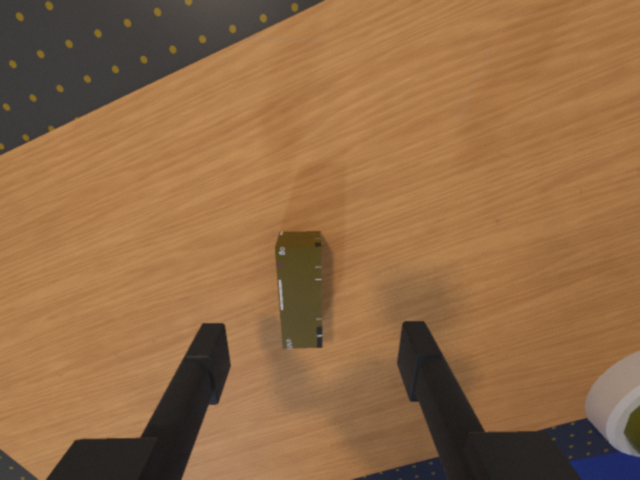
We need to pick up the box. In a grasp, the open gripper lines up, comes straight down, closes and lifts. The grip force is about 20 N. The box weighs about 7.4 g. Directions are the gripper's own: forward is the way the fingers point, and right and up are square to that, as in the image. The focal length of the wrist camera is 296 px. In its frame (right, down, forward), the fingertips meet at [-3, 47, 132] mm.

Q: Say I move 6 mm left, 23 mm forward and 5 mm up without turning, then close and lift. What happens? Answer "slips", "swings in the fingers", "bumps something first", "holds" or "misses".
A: misses

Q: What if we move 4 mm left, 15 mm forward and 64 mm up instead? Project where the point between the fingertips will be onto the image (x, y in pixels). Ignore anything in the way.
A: [304, 196]

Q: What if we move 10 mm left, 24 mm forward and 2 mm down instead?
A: [295, 315]

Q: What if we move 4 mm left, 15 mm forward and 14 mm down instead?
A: [305, 345]

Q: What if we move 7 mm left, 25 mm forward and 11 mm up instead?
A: [300, 293]

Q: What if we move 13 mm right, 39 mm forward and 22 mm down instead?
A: [336, 327]

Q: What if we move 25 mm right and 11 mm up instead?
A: [372, 323]
